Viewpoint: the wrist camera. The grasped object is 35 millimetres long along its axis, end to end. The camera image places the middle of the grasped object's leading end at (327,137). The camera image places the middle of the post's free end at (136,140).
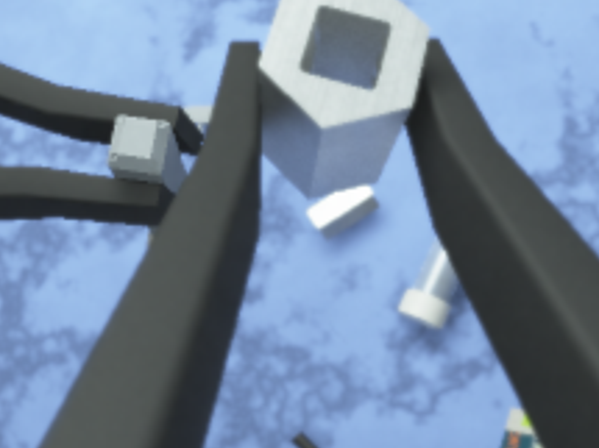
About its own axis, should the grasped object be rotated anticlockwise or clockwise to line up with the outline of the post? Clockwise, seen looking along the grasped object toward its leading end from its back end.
Anticlockwise

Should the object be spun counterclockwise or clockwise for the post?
Counterclockwise

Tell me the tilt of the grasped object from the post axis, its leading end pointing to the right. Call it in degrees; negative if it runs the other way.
-0.5
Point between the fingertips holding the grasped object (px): (334,83)
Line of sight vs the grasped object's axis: 19.6°

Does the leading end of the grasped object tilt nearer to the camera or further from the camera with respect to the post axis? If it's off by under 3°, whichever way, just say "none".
none

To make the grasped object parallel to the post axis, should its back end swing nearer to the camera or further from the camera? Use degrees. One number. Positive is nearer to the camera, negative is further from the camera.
-0.5
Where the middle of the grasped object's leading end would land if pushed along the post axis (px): (327,138)
